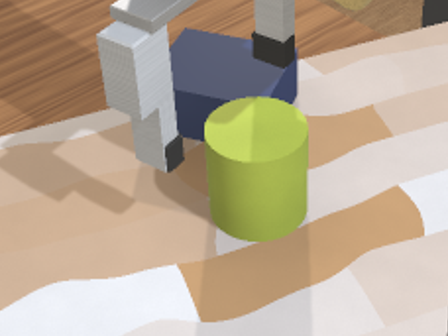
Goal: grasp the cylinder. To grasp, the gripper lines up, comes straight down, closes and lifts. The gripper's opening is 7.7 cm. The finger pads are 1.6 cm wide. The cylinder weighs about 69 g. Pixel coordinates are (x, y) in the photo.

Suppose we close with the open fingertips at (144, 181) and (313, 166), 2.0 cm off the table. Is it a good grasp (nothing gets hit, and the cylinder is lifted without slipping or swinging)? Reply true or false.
true
